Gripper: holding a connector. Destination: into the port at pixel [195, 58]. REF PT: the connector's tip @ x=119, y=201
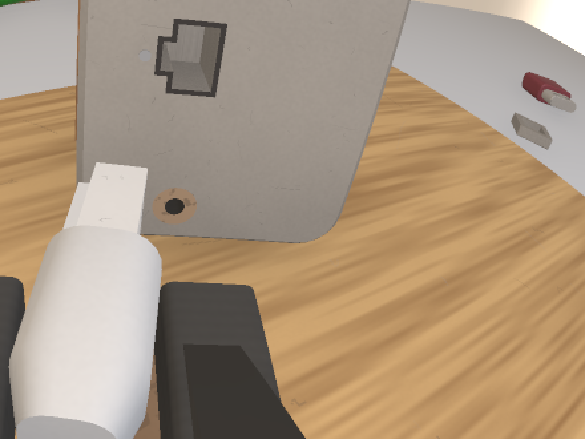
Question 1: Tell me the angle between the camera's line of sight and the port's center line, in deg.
21°
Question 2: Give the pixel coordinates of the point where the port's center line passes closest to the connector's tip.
x=223, y=134
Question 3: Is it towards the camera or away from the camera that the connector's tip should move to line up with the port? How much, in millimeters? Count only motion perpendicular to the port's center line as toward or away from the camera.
Towards, 7.8 mm
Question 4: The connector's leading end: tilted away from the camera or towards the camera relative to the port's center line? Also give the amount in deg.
Away, 2°
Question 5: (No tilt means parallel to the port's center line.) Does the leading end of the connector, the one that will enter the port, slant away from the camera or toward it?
away
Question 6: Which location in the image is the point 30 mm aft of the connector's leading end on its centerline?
x=81, y=378
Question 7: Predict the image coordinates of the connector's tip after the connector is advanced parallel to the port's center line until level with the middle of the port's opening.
x=117, y=112
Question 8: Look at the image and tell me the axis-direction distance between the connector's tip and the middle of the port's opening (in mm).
27.9 mm
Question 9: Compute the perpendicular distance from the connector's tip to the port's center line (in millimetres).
16.5 mm
